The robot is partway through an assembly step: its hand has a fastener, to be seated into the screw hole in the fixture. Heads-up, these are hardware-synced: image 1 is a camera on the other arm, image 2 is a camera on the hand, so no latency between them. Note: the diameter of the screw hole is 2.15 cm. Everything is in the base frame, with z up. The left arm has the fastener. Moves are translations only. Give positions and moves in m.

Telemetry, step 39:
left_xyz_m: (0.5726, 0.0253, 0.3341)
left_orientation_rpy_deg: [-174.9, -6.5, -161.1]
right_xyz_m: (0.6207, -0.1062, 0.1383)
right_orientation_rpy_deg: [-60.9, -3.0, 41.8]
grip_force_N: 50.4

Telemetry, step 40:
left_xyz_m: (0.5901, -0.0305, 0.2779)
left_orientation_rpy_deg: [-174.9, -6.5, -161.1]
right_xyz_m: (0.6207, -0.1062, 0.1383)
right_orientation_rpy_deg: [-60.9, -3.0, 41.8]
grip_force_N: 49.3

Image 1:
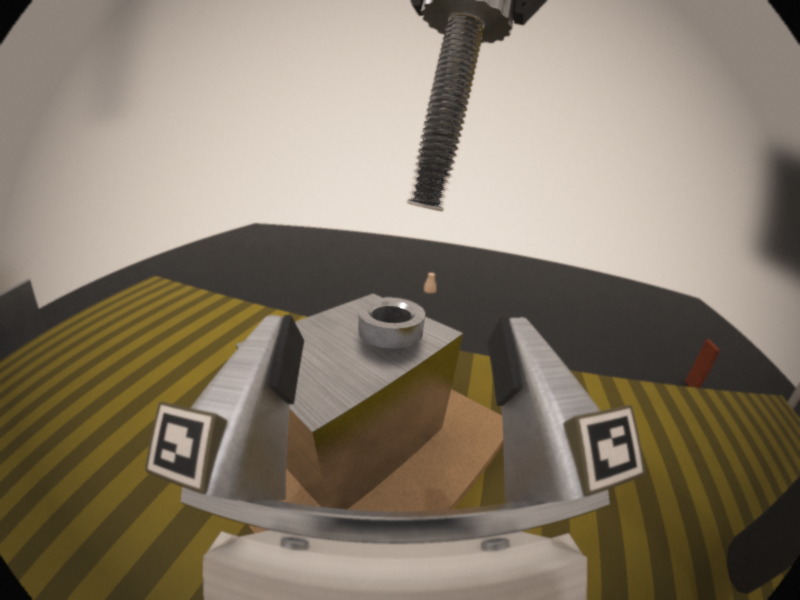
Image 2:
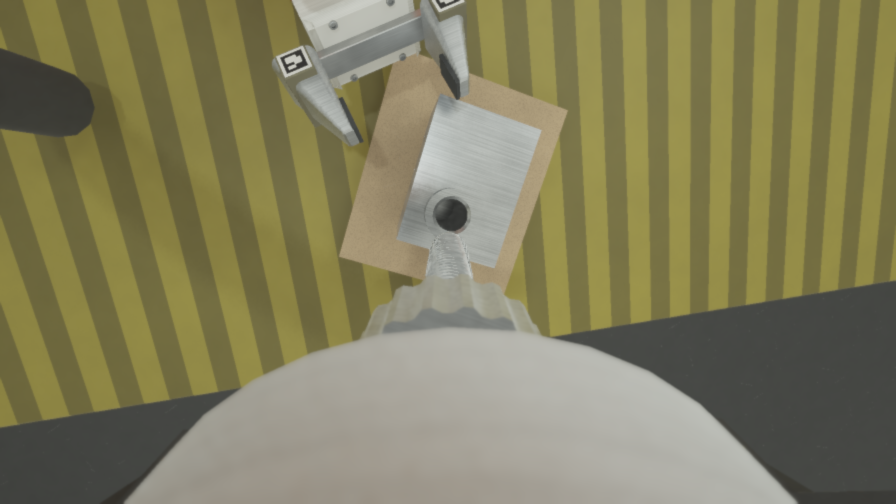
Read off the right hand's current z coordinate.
0.1383 m
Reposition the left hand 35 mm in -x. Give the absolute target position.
(0.5551, -0.0305, 0.2779)
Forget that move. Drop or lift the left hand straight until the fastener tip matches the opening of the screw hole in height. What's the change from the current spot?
(0.0000, 0.0000, -0.0545)
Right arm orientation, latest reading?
[-60.9, -3.0, 41.8]
